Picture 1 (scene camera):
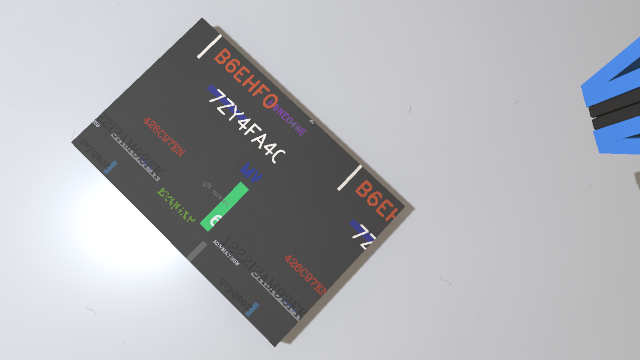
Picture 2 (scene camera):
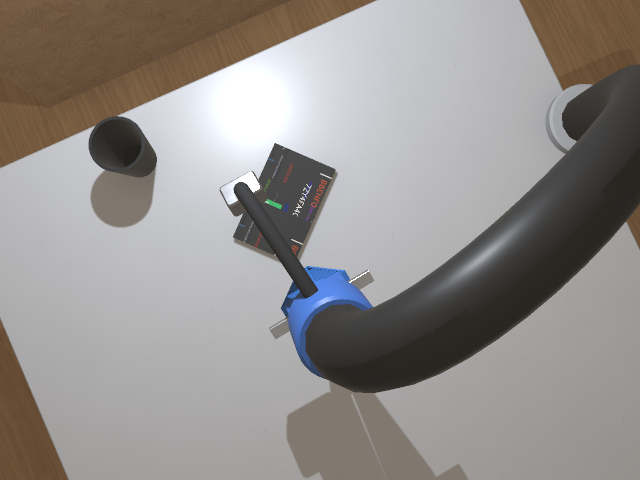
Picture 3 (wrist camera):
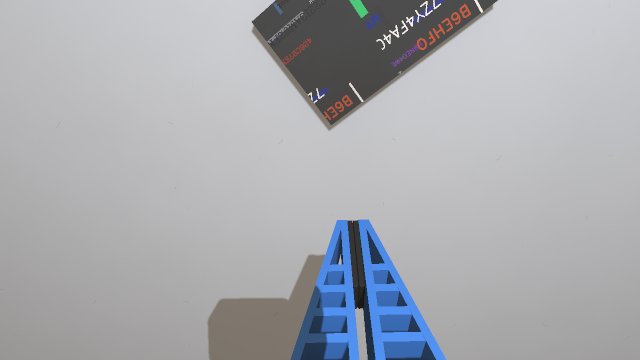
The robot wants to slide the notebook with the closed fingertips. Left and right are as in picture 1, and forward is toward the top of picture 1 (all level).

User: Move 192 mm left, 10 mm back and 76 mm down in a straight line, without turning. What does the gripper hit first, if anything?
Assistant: Nothing
